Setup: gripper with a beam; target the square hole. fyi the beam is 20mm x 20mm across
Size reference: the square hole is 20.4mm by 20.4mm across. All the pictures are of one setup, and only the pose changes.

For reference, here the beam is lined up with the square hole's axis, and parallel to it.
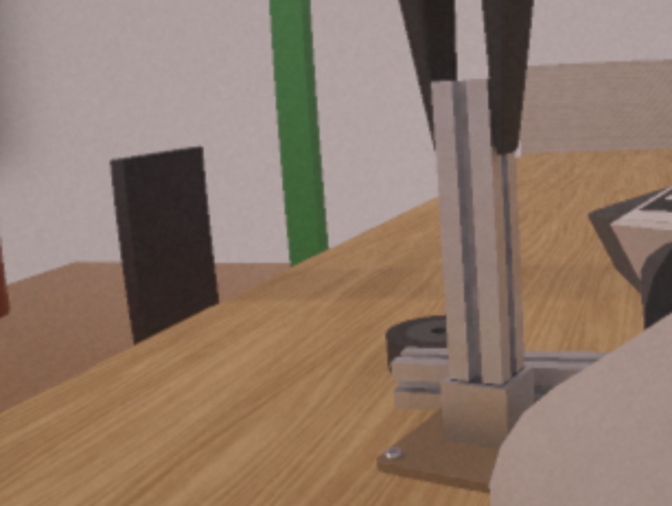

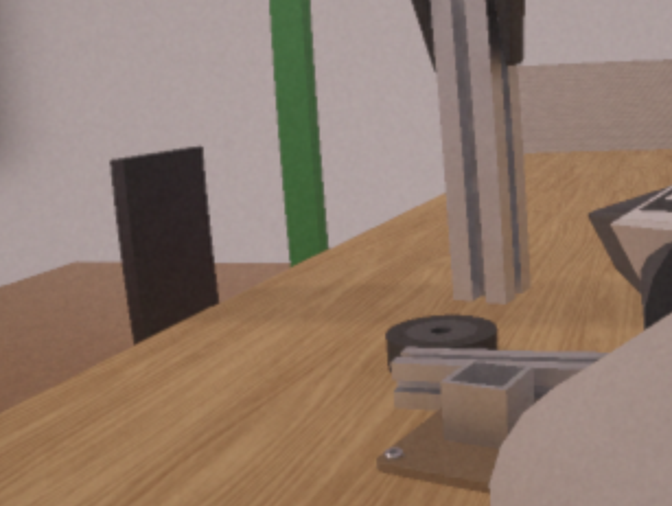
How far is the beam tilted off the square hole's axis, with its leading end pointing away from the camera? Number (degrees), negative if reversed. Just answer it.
2
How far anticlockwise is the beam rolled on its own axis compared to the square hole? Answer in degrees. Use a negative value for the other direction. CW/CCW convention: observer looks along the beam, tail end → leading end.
-3
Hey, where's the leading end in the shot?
(492, 293)
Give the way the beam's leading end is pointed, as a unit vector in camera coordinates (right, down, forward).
[0.08, 0.98, 0.20]

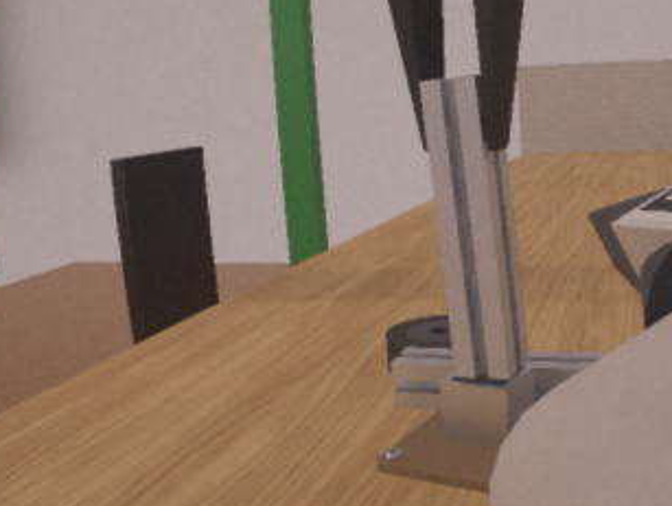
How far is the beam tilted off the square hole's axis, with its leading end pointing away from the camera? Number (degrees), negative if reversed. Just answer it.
-2
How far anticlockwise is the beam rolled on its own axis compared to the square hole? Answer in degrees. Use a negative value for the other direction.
1
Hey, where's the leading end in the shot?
(493, 368)
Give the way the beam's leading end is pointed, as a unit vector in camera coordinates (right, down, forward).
[0.13, 0.98, 0.14]

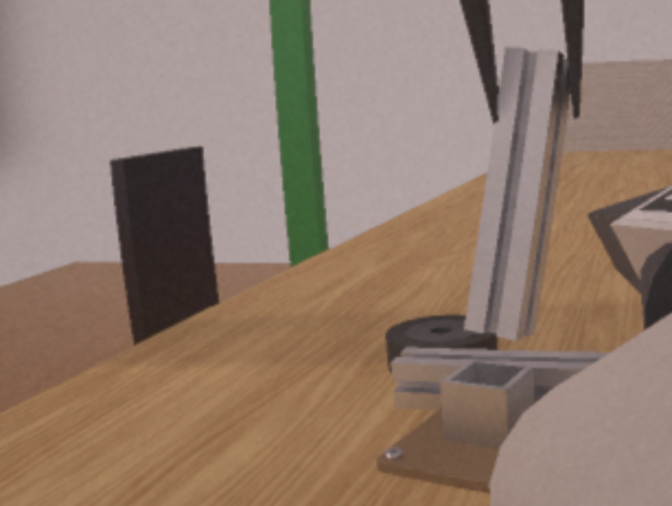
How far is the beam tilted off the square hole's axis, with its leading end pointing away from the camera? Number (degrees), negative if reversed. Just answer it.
-7
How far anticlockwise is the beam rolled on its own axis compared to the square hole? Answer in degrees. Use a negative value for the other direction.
1
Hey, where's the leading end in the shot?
(500, 332)
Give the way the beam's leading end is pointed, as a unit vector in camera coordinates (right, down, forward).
[-0.14, 0.99, 0.06]

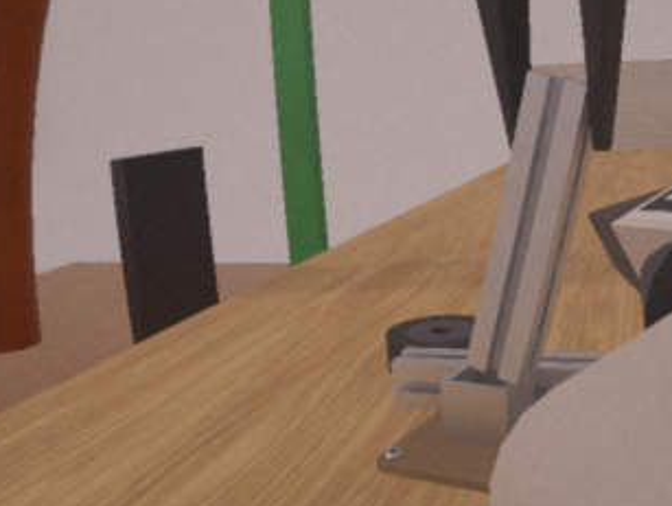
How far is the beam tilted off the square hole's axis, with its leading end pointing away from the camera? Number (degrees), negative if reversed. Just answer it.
6
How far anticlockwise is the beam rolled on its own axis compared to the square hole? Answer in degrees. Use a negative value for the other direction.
-2
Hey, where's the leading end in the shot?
(503, 365)
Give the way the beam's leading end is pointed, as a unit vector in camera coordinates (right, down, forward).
[-0.18, 0.94, 0.29]

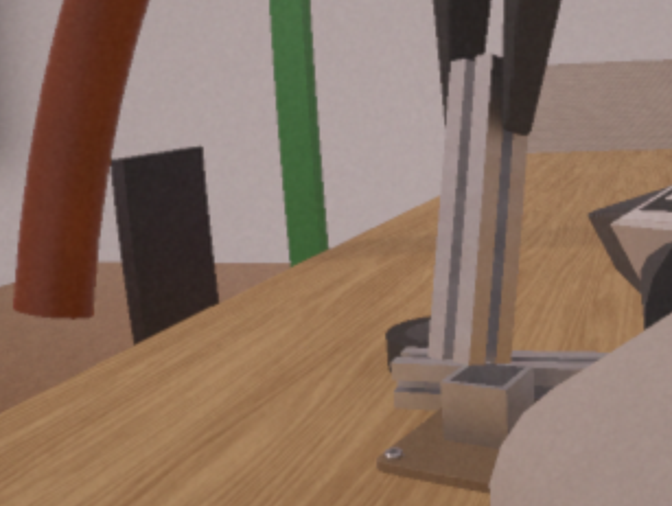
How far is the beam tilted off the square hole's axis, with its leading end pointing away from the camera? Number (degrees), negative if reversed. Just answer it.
-13
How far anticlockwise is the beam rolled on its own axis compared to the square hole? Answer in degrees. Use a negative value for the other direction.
-20
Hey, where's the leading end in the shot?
(469, 360)
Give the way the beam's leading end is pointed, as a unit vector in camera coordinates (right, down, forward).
[-0.08, 1.00, -0.04]

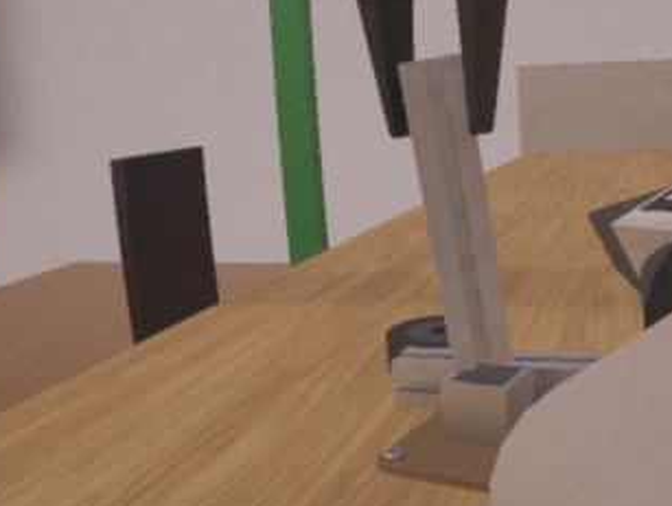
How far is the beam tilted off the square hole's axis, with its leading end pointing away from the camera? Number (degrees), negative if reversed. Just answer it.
6
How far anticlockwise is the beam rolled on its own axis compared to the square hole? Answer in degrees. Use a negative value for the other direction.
32
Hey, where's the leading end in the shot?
(480, 355)
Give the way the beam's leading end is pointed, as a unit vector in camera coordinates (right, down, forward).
[0.18, 0.95, 0.26]

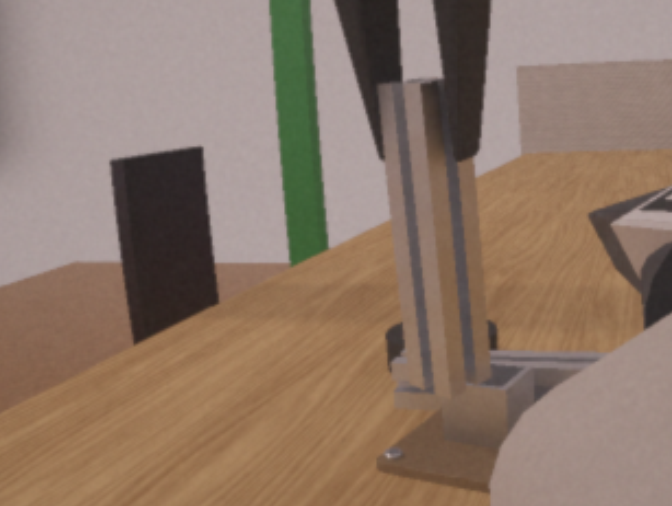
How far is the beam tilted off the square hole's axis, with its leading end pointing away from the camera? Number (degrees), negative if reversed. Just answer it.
5
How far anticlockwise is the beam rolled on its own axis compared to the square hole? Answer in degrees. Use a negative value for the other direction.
-18
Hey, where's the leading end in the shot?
(450, 380)
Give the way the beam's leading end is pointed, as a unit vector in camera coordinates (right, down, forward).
[0.10, 0.96, 0.26]
